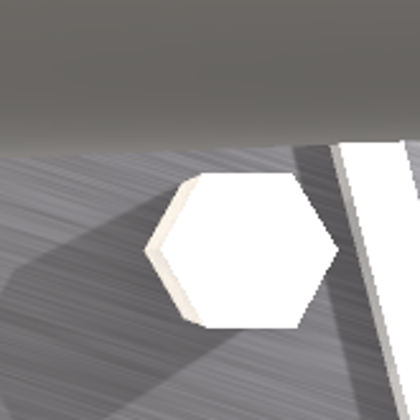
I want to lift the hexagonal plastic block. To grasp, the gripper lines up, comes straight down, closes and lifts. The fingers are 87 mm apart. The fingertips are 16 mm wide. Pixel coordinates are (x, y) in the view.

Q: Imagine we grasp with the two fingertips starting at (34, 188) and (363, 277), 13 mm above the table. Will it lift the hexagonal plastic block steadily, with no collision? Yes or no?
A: Yes
